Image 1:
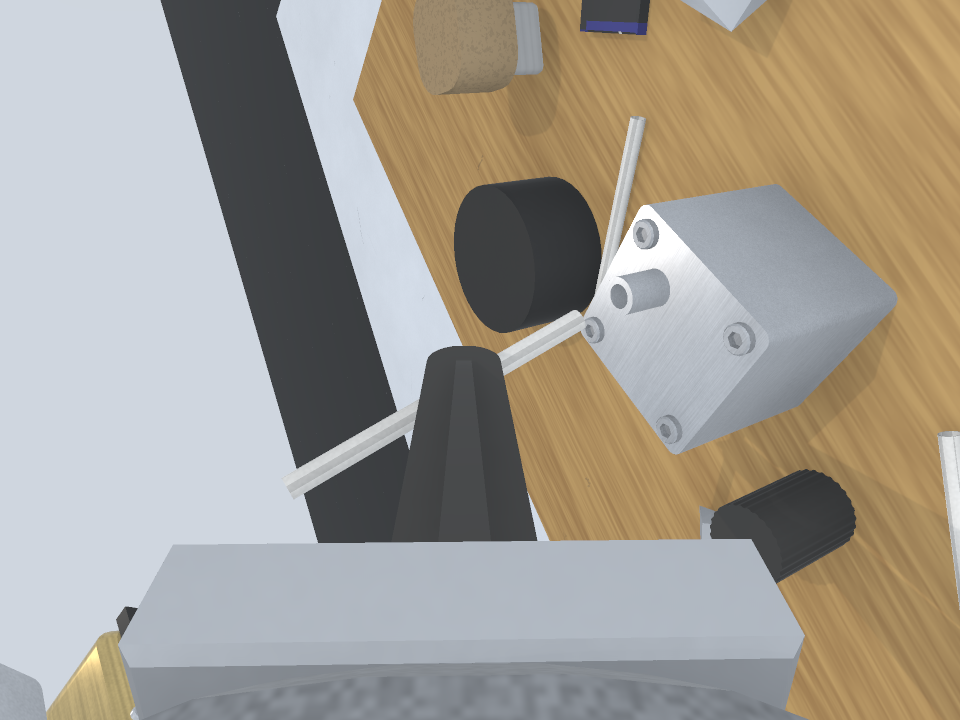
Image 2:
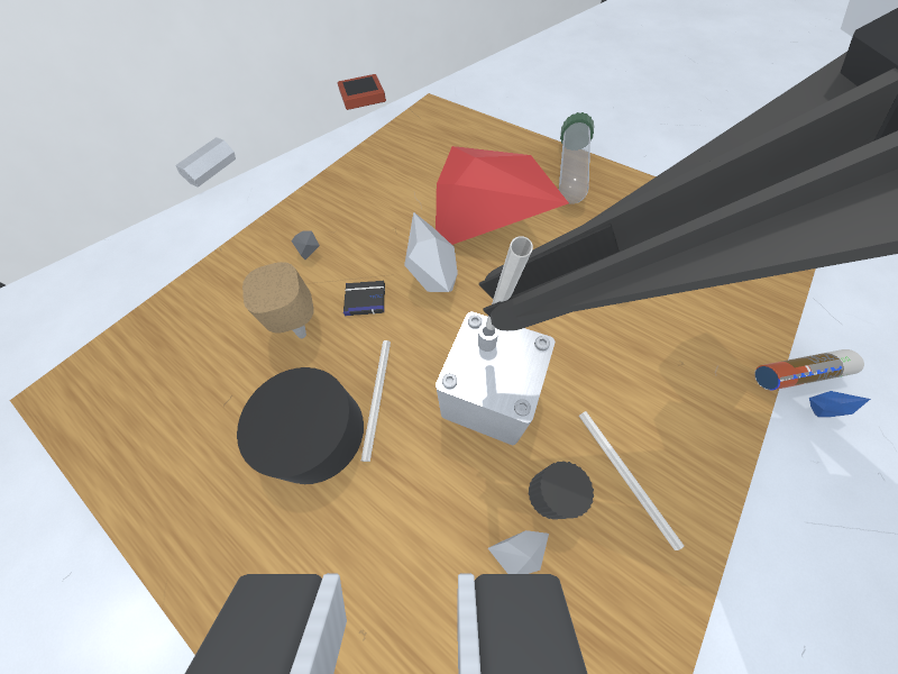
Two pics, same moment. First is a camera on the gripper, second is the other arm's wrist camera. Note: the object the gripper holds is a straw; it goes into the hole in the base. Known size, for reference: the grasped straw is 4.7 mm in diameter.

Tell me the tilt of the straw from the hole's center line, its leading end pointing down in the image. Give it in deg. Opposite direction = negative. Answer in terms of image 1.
-15
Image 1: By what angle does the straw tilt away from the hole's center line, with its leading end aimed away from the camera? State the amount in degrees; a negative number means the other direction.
-10
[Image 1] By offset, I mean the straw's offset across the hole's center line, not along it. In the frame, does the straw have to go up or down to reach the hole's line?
It has to go up in the frame.
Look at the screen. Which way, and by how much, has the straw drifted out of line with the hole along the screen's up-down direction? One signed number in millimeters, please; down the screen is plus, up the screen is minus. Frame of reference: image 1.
+2.8 mm
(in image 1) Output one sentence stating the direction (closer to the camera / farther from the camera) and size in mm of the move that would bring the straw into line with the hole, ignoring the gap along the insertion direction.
Move it 1.6 mm closer to the camera.
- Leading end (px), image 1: (578, 319)
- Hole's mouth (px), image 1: (618, 296)
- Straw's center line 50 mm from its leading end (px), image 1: (381, 434)
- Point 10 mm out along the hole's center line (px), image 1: (584, 304)
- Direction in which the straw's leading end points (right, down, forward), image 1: [0.83, -0.47, 0.31]
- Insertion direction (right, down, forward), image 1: [0.85, -0.22, 0.48]
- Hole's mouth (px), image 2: (488, 331)
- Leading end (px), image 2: (491, 324)
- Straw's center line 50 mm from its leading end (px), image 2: (508, 281)
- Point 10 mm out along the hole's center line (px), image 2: (490, 319)
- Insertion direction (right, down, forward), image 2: [0.03, 0.48, 0.88]
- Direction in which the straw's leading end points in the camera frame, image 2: [0.03, 0.19, 0.98]
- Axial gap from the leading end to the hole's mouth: 11.2 mm
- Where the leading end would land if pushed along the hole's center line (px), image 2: (489, 337)
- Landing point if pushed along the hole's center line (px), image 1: (617, 309)
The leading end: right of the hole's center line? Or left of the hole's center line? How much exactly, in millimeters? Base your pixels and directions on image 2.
Right, 0.7 mm
